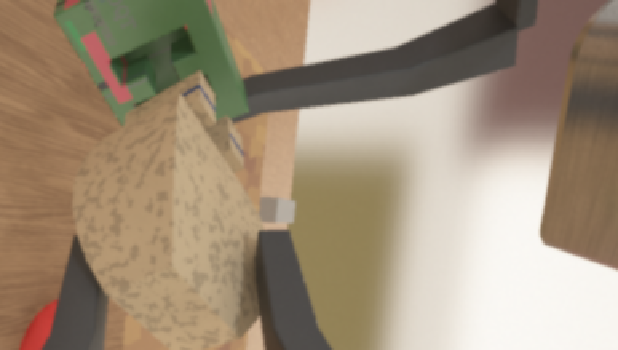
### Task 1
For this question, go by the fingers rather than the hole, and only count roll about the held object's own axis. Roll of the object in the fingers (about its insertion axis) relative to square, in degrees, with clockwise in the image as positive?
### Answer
-31°
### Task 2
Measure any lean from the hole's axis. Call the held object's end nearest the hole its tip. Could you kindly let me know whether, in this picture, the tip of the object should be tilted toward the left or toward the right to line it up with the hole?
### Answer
The tip should be tilted toward the left.
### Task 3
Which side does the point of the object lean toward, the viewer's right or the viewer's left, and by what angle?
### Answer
The viewer's right, 3°
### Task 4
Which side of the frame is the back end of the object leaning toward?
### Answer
Left
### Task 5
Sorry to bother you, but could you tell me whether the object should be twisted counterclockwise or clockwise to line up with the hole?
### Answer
Clockwise
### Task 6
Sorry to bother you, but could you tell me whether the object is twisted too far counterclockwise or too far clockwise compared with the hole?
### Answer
Counterclockwise
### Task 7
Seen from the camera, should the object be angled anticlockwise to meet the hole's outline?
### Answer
No
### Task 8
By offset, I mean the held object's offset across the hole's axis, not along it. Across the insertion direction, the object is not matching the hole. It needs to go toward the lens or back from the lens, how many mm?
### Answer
Toward the lens, 2.5 mm.
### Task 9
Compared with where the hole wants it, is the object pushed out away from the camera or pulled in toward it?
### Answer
Pushed out
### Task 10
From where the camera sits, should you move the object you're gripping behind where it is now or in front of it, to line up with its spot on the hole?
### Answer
In front
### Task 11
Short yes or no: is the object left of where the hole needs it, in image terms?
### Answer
No
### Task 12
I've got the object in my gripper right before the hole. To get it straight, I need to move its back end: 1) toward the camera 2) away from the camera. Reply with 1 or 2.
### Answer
2
